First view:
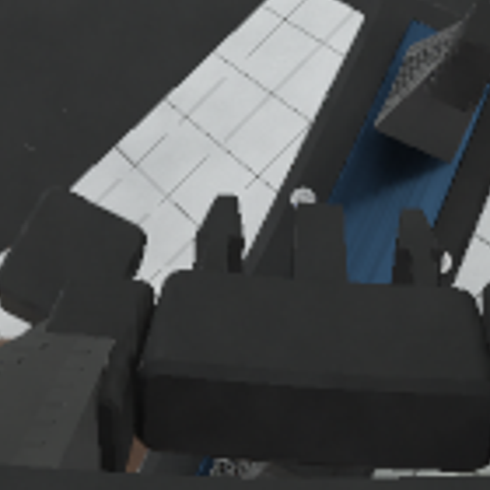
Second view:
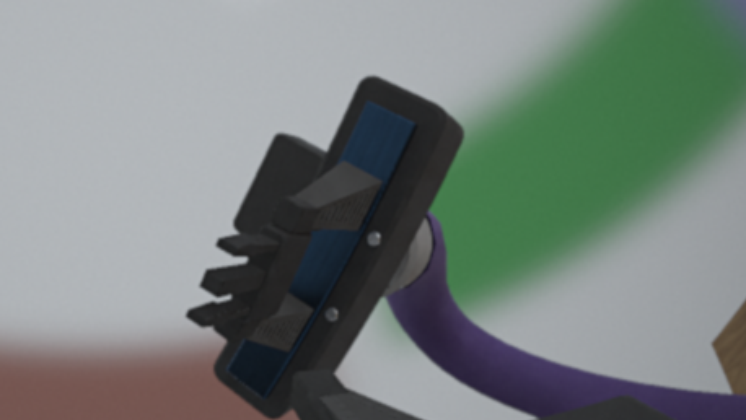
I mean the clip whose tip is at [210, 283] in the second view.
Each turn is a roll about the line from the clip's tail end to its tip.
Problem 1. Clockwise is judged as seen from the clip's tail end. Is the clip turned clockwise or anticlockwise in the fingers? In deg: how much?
Clockwise, 5 degrees

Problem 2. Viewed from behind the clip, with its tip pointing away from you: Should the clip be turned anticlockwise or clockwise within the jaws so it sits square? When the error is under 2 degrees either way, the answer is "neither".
Anticlockwise

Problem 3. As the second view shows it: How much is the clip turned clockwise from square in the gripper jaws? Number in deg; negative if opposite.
-5

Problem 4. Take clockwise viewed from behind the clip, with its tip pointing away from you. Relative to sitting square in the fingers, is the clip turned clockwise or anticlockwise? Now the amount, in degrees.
Clockwise, 5 degrees
